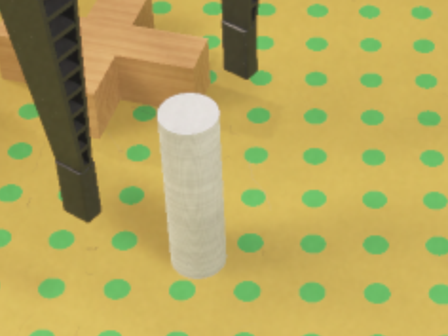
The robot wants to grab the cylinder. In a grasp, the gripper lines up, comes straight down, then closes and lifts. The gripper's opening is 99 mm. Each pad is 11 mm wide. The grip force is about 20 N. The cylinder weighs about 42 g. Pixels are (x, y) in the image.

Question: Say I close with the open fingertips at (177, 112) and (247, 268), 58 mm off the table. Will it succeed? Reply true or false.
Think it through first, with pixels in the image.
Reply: Way in: clear.
The fingers overlap it by 33 mm from their tips.
Width at the pads: 29 mm
Once gripped, the pads press on it head-on.
Weight: about 42 g
Center of mass: (193, 189), 4 mm horizontally from the middle of where it's gripped
The pads can hold that.
Answer: true
